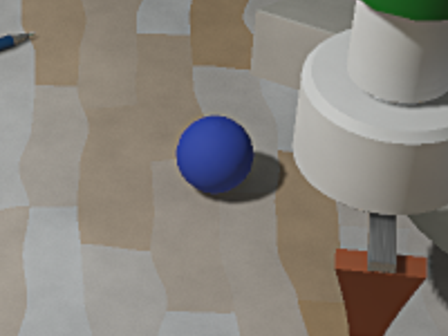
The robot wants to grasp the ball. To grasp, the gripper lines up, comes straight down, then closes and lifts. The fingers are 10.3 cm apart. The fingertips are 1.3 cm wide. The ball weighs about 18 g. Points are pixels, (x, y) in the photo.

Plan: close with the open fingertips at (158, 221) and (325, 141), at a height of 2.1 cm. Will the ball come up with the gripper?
No.
